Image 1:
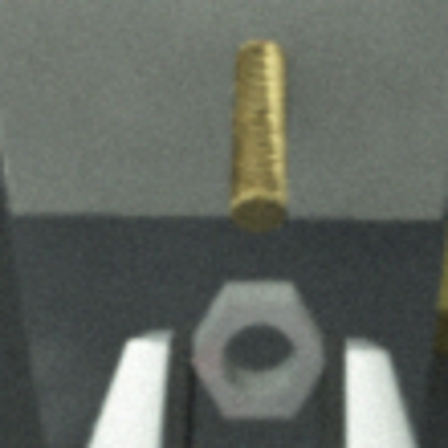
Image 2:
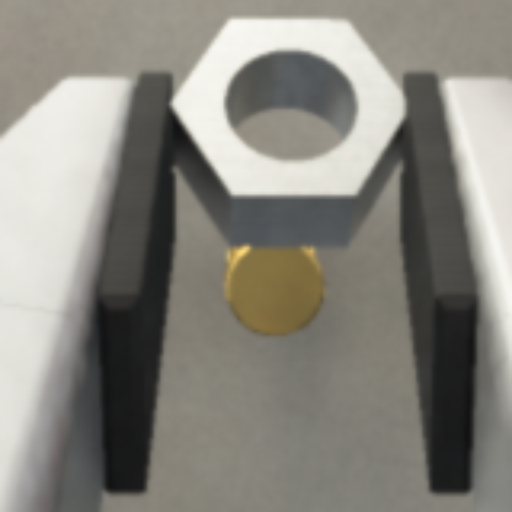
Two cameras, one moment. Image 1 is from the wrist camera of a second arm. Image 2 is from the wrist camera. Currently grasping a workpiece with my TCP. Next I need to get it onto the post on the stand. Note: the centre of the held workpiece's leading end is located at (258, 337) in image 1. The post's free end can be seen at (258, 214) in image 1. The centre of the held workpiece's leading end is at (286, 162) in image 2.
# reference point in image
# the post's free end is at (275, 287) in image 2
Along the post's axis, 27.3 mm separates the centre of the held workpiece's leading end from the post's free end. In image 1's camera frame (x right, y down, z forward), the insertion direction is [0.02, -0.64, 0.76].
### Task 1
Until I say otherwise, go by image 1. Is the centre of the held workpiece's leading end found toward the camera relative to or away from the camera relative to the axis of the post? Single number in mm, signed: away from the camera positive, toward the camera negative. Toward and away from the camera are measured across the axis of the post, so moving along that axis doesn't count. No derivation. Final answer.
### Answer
-10.4
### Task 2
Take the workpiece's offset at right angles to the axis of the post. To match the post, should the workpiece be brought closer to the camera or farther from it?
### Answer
Farther
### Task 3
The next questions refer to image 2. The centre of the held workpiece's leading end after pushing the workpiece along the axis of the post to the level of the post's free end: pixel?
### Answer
(278, 153)
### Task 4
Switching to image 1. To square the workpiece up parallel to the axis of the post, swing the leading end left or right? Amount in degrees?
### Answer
2 degrees right
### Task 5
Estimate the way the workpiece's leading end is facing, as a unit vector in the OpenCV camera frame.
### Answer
[-0.01, -0.12, 0.99]
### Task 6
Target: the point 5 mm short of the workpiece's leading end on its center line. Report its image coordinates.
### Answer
(259, 354)
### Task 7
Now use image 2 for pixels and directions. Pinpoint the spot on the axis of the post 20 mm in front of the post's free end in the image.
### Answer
(279, 313)
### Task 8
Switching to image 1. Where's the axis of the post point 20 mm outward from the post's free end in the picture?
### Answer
(256, 339)
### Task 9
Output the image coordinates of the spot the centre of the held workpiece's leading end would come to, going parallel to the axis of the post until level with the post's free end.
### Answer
(261, 160)
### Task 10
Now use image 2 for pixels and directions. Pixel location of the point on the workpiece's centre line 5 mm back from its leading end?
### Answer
(289, 120)
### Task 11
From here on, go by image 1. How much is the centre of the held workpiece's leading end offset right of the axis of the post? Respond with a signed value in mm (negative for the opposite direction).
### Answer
0.3
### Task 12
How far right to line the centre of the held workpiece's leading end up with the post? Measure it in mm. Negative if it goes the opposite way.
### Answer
-0.3
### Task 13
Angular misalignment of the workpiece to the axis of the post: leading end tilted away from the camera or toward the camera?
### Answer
Away
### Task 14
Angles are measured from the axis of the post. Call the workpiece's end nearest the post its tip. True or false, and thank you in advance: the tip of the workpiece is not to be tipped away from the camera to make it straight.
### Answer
True
